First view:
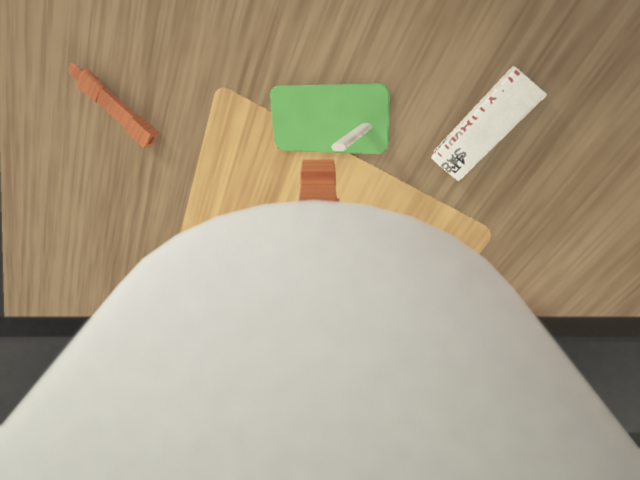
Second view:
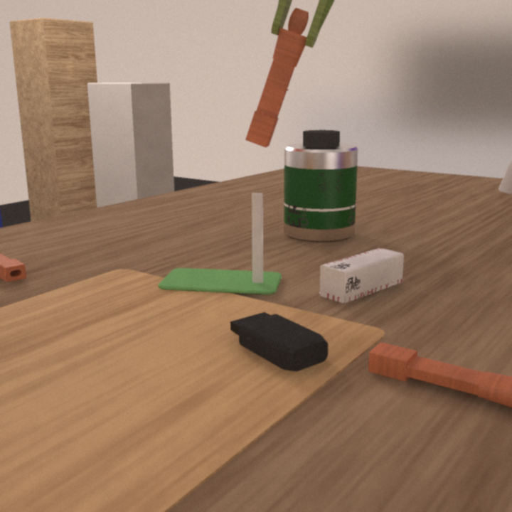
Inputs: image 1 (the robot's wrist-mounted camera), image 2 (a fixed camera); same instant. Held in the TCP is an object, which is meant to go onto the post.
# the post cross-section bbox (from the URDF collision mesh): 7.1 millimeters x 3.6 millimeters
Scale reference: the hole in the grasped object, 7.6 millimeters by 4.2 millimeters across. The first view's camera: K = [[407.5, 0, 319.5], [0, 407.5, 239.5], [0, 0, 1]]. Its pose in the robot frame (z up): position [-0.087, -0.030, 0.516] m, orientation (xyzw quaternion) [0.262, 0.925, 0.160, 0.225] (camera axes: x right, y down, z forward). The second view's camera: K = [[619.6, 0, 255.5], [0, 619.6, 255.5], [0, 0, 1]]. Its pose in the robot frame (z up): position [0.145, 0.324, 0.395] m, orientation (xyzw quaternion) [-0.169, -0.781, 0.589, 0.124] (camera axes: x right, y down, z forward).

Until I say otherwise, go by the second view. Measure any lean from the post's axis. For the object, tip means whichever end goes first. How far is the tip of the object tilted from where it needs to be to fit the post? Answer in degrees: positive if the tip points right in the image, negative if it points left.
-19°

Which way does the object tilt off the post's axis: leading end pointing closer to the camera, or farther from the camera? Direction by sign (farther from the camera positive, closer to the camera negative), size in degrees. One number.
4

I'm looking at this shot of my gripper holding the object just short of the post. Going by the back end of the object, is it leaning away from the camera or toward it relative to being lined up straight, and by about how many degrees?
Toward the camera, 4°

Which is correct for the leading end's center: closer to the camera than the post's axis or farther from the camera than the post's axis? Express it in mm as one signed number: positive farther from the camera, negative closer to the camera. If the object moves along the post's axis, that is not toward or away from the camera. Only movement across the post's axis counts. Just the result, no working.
-3

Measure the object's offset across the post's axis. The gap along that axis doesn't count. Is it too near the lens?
Yes

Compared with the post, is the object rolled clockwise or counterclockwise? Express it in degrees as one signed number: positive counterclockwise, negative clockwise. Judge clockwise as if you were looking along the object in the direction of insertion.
-3

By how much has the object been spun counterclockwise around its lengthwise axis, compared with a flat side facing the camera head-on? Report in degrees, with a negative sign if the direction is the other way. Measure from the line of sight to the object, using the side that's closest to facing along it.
-9
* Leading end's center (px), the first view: [318, 171]
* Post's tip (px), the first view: [338, 147]
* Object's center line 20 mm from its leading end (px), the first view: [318, 186]
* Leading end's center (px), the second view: [257, 143]
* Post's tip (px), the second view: [257, 193]
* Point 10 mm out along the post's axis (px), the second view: [257, 177]
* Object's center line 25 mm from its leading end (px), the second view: [270, 103]
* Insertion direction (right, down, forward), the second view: [0.01, 0.96, 0.28]
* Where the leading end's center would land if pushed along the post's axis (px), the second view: [257, 194]
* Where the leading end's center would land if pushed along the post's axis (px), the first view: [339, 153]

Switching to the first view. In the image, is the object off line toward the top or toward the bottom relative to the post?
Toward the bottom

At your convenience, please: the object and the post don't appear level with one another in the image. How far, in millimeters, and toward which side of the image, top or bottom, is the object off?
Toward the bottom, 3 mm
